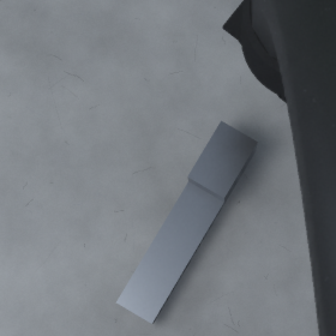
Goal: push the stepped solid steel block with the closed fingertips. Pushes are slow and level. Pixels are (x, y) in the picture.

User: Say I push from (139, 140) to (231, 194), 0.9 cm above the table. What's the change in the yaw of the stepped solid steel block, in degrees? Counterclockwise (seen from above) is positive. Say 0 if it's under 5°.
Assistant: -31
